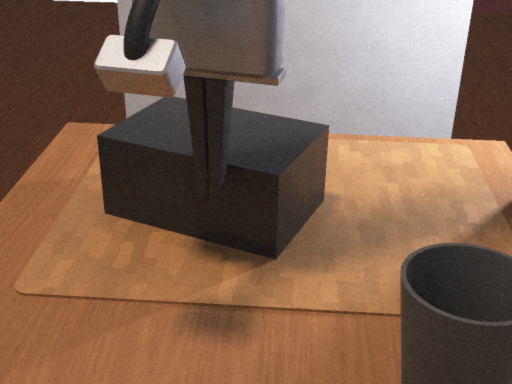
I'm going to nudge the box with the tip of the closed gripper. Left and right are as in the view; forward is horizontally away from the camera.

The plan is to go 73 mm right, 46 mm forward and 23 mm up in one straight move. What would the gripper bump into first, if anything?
The box
